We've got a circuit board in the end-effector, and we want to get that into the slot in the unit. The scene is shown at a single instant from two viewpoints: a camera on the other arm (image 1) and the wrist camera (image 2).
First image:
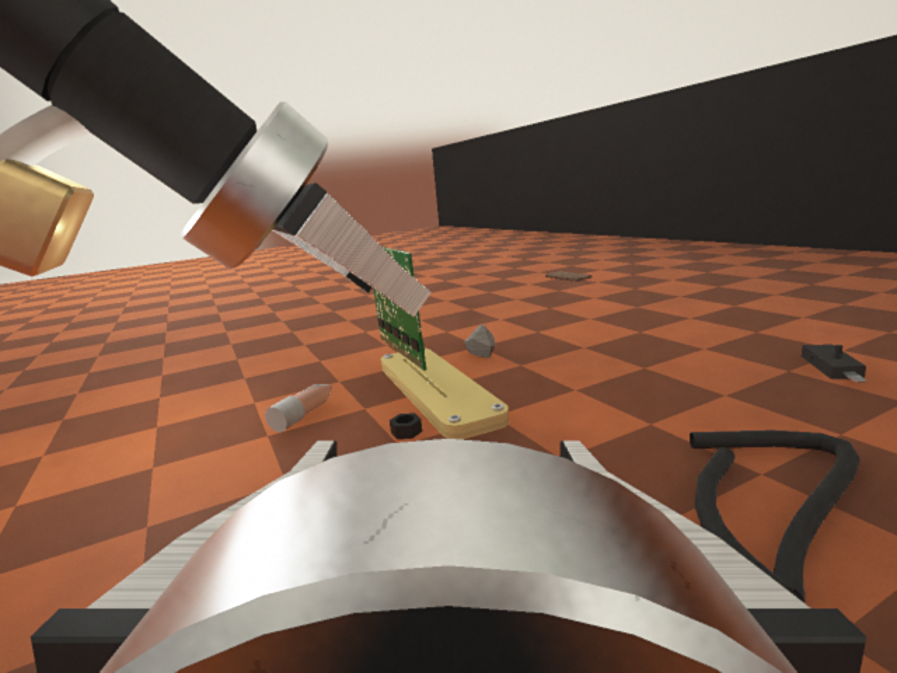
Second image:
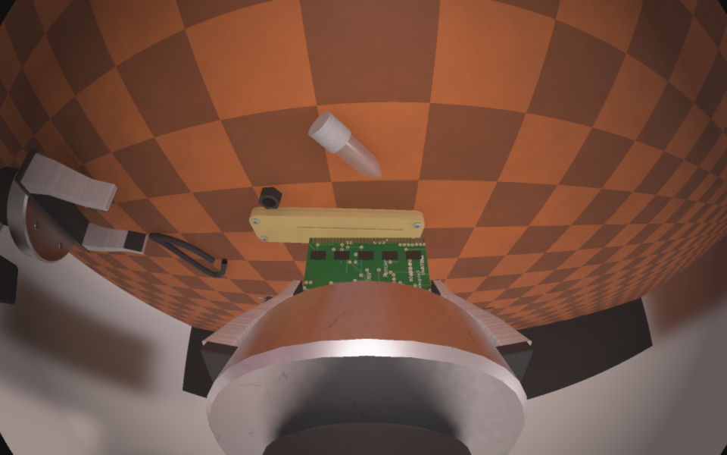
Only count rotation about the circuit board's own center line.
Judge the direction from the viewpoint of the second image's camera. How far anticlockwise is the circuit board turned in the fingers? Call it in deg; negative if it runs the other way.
0
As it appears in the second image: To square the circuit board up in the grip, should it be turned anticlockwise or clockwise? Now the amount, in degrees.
0°
